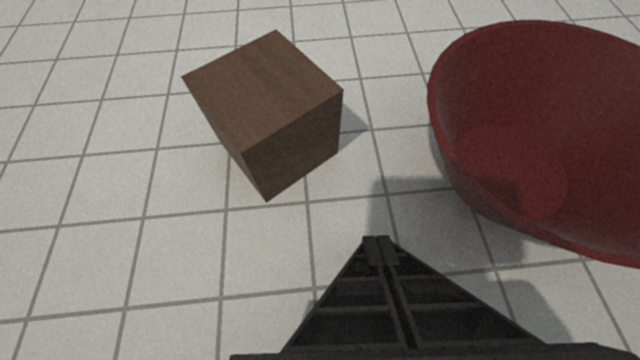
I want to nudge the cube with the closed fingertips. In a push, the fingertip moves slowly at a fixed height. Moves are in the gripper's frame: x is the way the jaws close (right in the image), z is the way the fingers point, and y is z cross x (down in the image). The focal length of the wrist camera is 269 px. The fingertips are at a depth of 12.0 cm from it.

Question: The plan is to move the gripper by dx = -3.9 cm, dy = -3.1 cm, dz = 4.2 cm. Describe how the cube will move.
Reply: It slides along with almost no turn.
